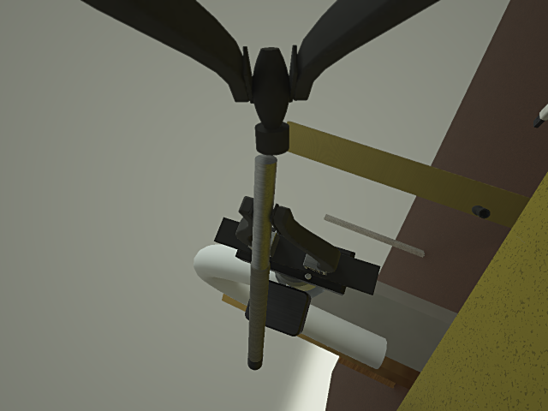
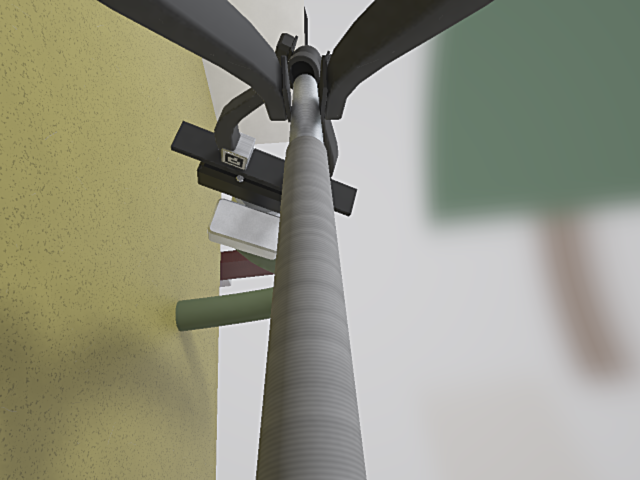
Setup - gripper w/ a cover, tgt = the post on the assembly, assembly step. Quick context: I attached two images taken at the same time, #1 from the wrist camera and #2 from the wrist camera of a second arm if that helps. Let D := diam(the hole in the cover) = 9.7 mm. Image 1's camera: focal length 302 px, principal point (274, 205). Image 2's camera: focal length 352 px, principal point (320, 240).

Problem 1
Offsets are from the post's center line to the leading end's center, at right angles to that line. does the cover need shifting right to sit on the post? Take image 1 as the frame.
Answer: no

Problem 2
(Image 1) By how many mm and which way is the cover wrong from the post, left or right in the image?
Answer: 2.4 mm right

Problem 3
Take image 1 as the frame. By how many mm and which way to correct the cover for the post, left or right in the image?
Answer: 2.4 mm left

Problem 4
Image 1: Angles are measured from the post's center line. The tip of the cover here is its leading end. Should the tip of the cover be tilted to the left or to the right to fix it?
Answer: The tip should be tilted to the left.

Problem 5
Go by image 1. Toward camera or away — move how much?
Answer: 2.8 mm toward the camera.

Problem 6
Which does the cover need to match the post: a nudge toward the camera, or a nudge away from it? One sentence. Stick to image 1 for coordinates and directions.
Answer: It needs a nudge toward the camera.
